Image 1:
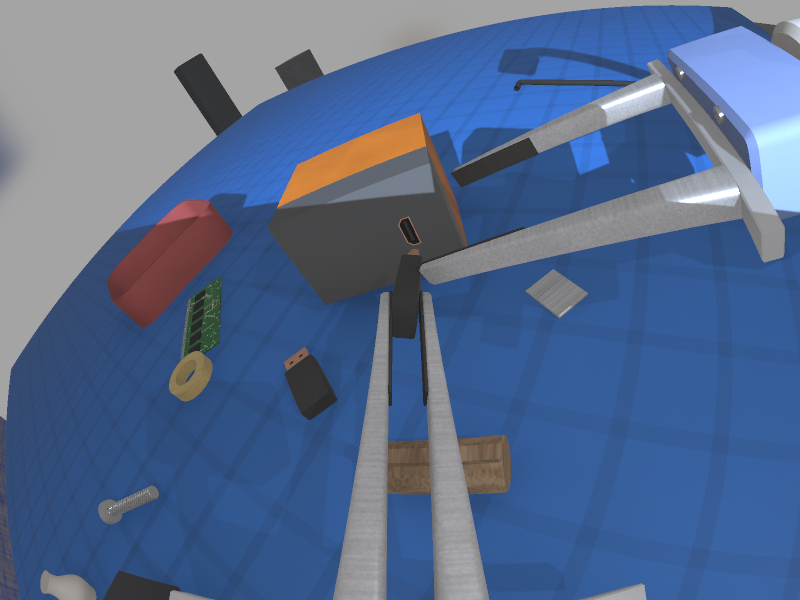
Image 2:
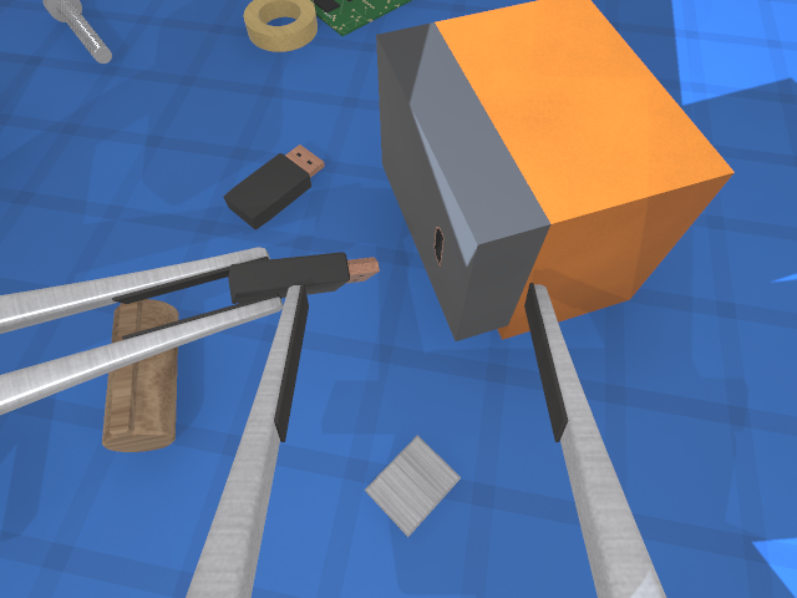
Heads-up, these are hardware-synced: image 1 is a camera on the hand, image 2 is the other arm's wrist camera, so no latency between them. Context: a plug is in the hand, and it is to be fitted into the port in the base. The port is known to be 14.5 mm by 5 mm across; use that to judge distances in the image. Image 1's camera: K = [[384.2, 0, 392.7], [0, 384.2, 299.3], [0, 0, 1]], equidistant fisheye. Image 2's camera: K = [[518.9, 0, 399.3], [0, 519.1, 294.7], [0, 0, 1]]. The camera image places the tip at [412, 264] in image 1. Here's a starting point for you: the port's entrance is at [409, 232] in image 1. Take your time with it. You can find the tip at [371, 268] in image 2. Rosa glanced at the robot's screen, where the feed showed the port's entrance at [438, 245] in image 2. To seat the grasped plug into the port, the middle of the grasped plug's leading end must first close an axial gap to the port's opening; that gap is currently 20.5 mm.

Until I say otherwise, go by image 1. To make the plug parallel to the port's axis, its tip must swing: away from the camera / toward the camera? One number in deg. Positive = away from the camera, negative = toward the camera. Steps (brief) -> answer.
If it were straight, the plug would be seen about 40° from end-on
It's seen about 26° from end-on
Its tail end leans 40 - 26 = 14° toward the camera, so its tip points away from the camera
=> -14

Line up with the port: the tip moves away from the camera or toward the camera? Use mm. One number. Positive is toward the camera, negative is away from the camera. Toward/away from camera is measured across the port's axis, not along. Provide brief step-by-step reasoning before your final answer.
Image 1: tip at [412, 264], port at [409, 232]
Image 2: tip at [371, 268], port at [438, 245]
Let g be the gap along the axis, d the offset away from image 1's camera, and s the offset to the right in image 1
s ≈ 1.0 mm
In image 1 it looks 13.2 mm out along the axis: 0.58 g + 0.82 d = 13.2
In image 2 it looks 20.2 mm out along the axis: 0.97 g + 0.24 d - 0.05 s = 20.2
Solving: g = 20.5 mm, d = 1.6 mm
=> 1.6

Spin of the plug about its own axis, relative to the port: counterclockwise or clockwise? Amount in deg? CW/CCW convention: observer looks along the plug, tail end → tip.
Clockwise, 23°
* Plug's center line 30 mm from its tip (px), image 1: [406, 303]
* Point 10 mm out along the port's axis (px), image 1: [409, 245]
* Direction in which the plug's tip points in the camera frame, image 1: [0.12, -0.51, 0.85]
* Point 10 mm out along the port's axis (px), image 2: [405, 254]
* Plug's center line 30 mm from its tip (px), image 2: [263, 281]
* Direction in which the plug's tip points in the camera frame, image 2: [0.92, -0.13, 0.37]
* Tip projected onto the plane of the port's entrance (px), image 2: [438, 249]
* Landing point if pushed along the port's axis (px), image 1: [411, 235]

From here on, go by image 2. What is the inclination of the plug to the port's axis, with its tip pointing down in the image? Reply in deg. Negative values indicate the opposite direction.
8

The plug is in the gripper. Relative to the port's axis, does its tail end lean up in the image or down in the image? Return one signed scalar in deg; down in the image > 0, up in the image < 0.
-8
